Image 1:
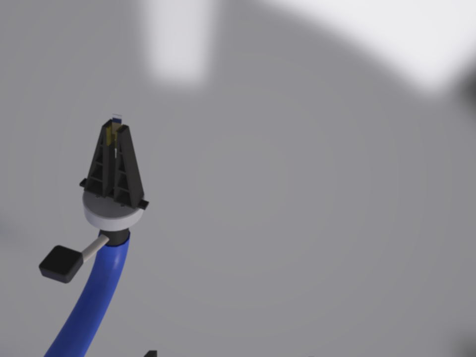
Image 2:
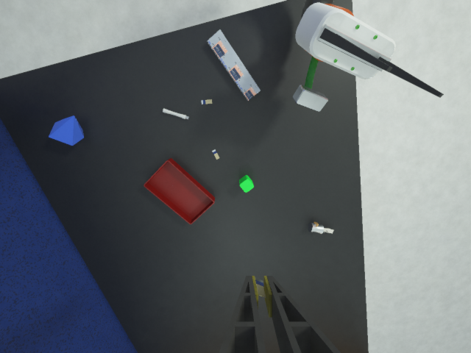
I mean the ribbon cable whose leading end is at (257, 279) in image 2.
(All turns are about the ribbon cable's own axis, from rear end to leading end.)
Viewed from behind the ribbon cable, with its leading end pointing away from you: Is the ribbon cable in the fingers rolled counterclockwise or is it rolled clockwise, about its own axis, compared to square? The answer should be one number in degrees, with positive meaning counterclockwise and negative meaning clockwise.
-21.4

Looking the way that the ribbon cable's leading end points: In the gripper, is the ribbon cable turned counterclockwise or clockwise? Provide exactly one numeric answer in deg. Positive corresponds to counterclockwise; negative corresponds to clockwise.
-21.4

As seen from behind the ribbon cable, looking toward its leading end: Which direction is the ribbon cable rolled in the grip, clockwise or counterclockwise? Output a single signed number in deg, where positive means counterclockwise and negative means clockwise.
-21.4
